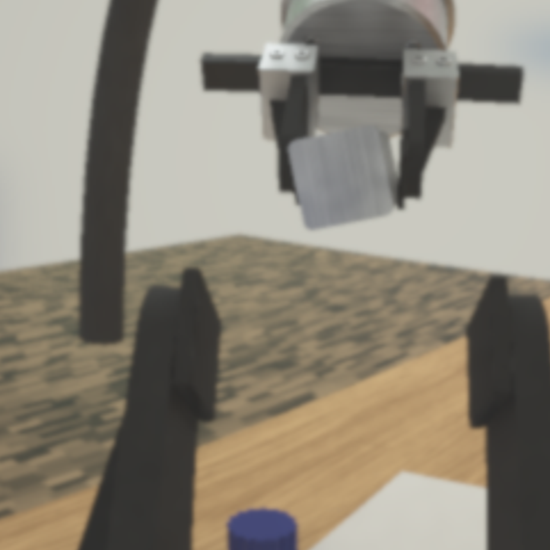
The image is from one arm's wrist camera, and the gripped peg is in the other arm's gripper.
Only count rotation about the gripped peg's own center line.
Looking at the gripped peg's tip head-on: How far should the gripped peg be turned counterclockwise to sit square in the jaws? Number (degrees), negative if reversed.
-14
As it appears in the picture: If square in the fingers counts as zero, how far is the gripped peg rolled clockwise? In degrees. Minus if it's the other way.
-14
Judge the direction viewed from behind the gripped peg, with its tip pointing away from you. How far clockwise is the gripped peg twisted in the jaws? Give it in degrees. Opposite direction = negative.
14
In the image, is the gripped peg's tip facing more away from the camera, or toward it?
Toward
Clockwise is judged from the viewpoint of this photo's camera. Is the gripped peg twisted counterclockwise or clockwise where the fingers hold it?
Counterclockwise
